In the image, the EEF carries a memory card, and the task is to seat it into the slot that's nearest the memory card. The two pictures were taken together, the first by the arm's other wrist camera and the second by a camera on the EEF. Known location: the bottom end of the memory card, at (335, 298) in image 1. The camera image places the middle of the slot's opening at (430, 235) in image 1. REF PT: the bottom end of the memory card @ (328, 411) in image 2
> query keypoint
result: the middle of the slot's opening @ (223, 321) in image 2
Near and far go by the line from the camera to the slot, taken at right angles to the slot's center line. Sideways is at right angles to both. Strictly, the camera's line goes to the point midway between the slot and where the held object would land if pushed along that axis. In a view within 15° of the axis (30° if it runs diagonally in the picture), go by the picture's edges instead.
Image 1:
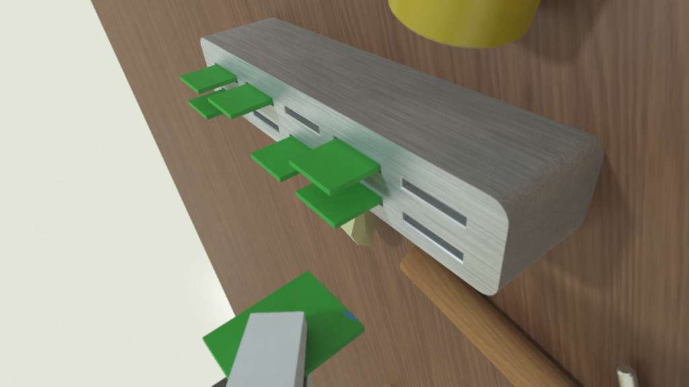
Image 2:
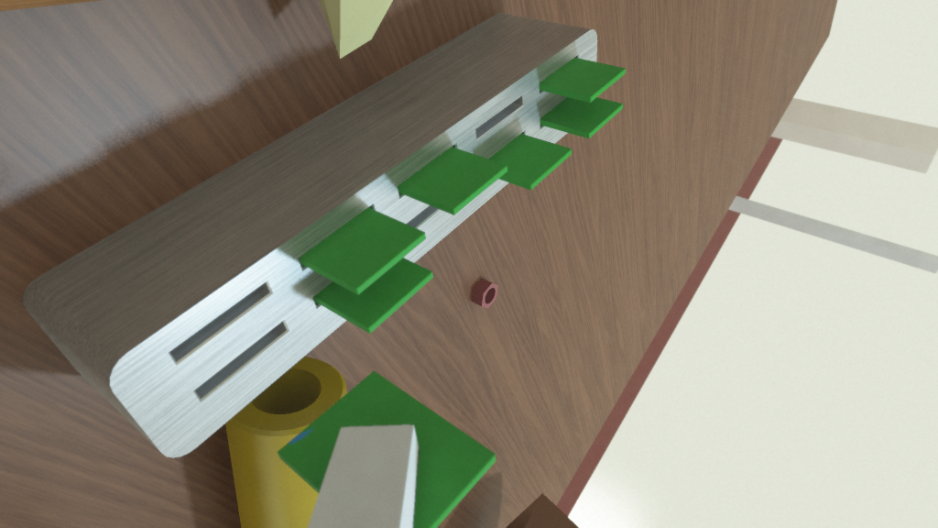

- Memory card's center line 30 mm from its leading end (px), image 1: (233, 369)
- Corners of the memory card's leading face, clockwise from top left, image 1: (308, 270), (364, 326), (365, 331), (309, 274)
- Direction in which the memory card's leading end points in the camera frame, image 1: [0.77, -0.44, 0.46]
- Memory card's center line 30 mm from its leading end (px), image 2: (442, 500)
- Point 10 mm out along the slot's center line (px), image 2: (250, 339)
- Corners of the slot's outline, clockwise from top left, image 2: (170, 352), (266, 282), (271, 293), (177, 363)
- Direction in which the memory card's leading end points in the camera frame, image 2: [-0.77, -0.37, 0.53]
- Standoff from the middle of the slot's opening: 37 mm
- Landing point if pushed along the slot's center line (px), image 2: (219, 333)
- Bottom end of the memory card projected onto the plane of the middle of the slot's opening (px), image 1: (435, 233)
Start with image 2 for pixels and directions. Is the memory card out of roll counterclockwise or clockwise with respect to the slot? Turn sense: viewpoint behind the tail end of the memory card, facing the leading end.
Clockwise
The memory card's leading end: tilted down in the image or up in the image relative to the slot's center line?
Up
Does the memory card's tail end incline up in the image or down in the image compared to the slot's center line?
Down
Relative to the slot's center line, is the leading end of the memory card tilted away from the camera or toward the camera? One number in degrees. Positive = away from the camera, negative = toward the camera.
1
